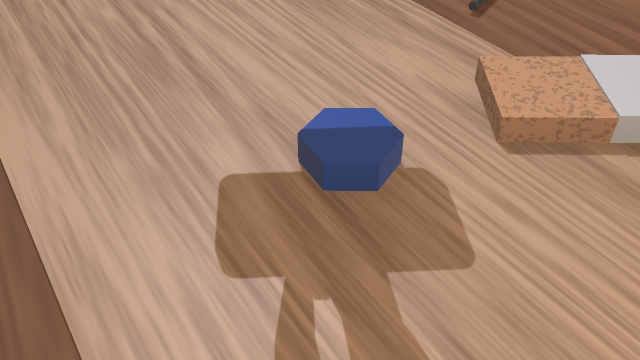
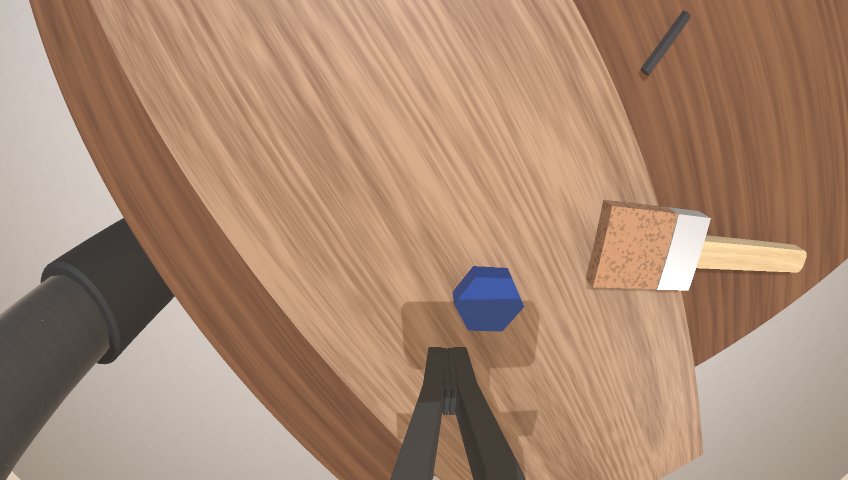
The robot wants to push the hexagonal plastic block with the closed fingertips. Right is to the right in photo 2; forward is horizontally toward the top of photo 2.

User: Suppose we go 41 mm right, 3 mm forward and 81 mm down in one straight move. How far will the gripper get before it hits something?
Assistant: About 73 mm
